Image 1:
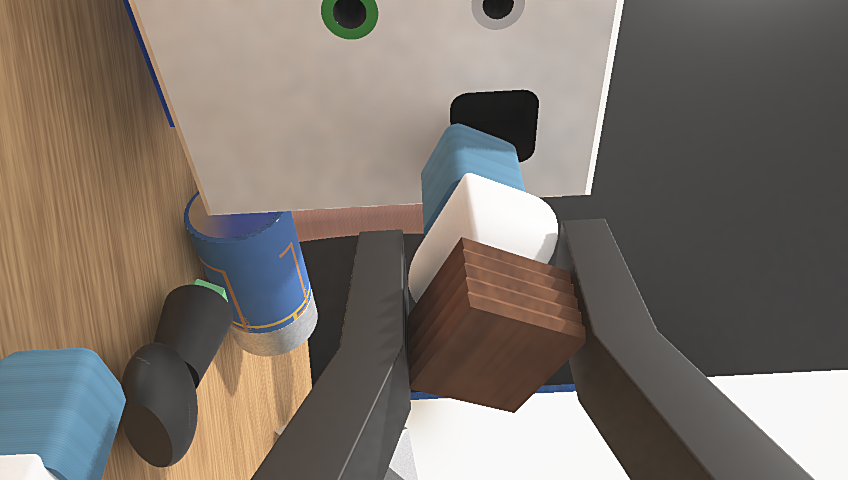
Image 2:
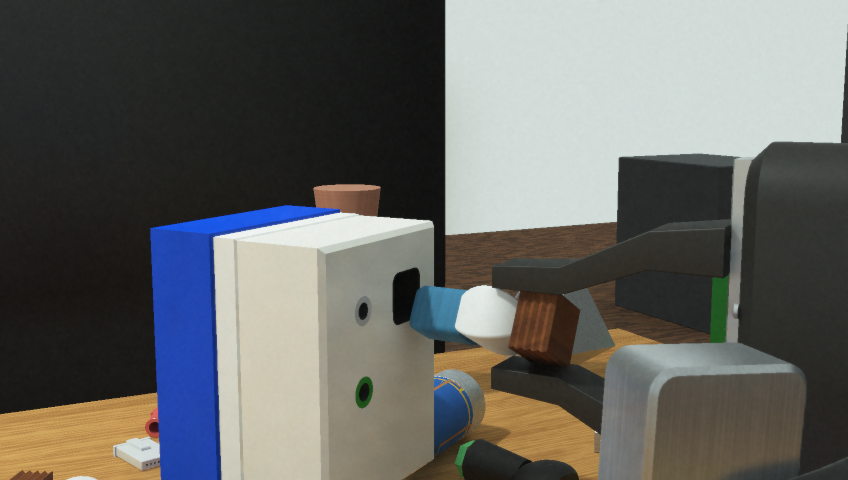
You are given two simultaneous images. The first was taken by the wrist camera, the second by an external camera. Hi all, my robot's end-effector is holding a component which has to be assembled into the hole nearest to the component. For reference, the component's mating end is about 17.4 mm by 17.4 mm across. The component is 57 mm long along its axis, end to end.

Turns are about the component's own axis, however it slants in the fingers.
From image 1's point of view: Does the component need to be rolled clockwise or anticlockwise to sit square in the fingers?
anticlockwise
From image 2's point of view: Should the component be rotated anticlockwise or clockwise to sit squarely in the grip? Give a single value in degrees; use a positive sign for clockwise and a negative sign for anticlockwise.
-27
